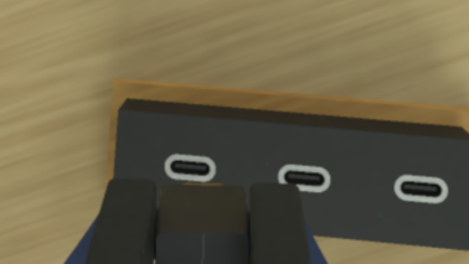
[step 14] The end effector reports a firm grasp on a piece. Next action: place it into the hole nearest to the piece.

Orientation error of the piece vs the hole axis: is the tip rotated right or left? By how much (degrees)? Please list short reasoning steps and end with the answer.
Tip at (202, 190)
20 mm back along its center line: (202, 233)
If it were straight, that would be at (194, 239)
The difference has a component of 6.5 px right
At about 6.92 px/mm, that's 6.5 / 6.92 = 0.9 mm
Its tail end leans asin(0.9 / 20) = 3° that way, so its tip points left
=> Left, 3°
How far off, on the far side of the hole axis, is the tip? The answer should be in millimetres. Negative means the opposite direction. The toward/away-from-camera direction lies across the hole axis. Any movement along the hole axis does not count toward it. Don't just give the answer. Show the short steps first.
Tip at (202, 190), hole at (190, 167)
Gap along the axis ≈ 30.3 mm
Pushed straight in, it lands at (211, 140)
Its miss has a component of 31.2 px toward the camera
Scale that way ≈ 4.67 px/mm
Offset = 31.2 / 4.67 = 6.7 mm
=> -6.7
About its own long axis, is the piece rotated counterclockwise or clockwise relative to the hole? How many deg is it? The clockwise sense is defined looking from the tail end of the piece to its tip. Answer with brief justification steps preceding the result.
Across its tip, its midline runs from (179, 189) to (226, 190)
Matched to the hole, that would run from (179, 188) to (226, 192)
So it's rolled about 3° counterclockwise
=> Counterclockwise, 3°
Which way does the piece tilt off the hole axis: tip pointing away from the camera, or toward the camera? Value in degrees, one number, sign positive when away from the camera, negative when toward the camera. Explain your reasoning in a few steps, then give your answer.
Tip at (202, 190)
20 mm back along its center line: (202, 233)
If it were straight, that would be at (194, 239)
The difference has a component of 7.4 px toward the camera
At about 7.0 px/mm, that's 7.4 / 7.0 = 1.1 mm
Its tail end leans asin(1.1 / 20) = 3° that way, so its tip points away from the camera
=> 3
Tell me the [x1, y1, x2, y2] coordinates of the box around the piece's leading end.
[179, 182, 226, 198]
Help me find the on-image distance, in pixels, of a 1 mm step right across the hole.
4.6
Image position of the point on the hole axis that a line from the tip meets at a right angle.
(176, 224)
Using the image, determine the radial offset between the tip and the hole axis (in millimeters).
7.4 mm
